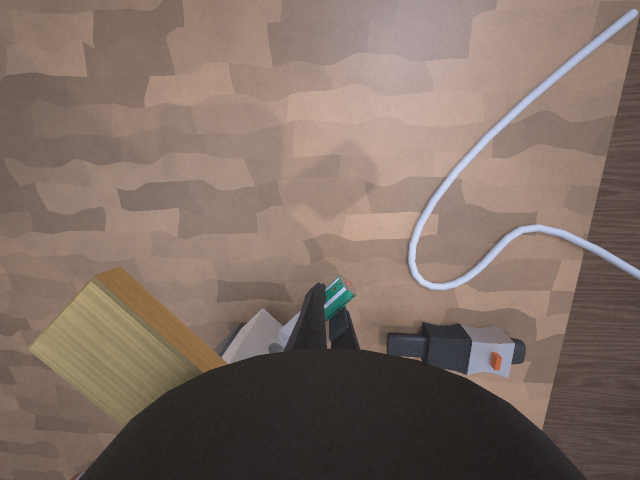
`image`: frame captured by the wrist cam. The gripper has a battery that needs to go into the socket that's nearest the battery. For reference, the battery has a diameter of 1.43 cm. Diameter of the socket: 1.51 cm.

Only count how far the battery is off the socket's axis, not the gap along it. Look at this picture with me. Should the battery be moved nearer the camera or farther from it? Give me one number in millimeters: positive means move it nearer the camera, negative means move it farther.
-1 mm
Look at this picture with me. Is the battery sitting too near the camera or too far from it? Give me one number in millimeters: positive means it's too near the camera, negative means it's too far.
+1 mm
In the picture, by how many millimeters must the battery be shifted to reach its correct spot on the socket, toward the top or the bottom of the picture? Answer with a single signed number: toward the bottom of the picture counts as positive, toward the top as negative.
+3 mm
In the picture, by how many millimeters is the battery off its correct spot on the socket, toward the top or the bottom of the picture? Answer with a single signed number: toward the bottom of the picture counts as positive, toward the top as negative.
-3 mm
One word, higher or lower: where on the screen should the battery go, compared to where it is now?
lower
